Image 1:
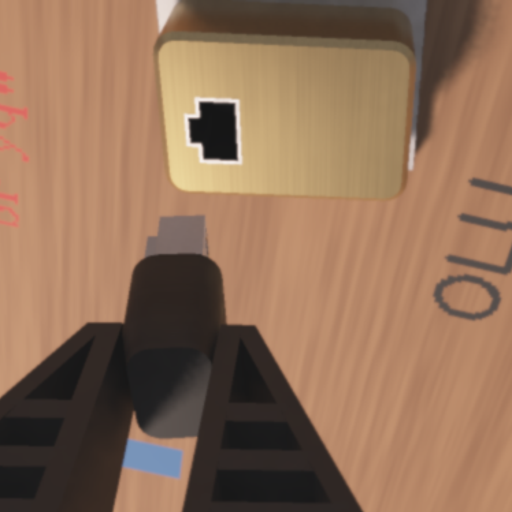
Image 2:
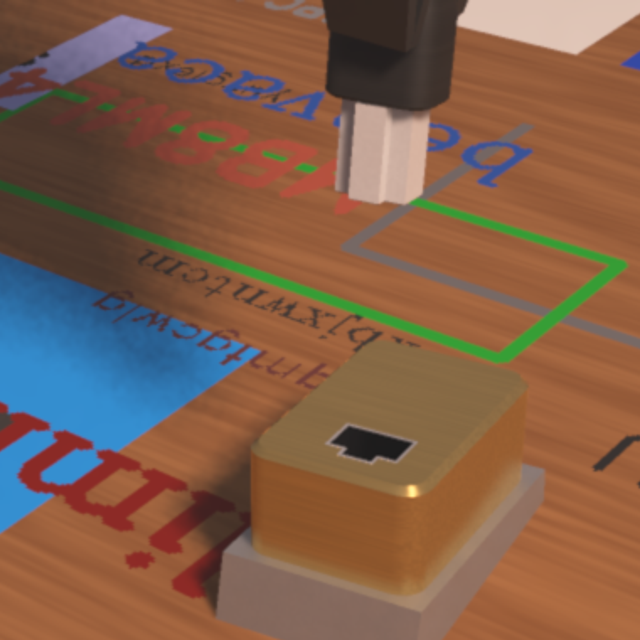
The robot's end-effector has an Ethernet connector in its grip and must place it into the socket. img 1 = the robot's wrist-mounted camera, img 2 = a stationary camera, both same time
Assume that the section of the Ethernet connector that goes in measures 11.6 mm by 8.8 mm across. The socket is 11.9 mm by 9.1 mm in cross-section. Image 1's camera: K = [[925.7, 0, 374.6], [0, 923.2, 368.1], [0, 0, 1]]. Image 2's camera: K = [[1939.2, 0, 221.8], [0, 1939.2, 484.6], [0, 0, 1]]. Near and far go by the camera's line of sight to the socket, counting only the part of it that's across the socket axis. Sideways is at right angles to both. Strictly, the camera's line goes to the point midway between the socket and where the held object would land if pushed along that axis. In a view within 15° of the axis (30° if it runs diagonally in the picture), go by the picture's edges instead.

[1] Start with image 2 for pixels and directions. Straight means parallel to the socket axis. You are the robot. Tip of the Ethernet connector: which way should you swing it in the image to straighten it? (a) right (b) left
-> a

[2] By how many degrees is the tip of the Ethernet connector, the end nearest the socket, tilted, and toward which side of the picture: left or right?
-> 3° to the left

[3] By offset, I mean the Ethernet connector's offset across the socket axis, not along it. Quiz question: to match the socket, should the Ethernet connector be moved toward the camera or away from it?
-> Toward it

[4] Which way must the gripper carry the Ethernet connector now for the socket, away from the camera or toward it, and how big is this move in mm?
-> Toward the camera, 1 mm.

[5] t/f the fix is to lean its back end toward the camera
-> true

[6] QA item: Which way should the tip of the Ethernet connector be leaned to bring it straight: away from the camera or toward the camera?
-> The tip should be leaned 5° away from the camera.

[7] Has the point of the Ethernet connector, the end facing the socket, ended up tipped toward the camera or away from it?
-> Toward the camera
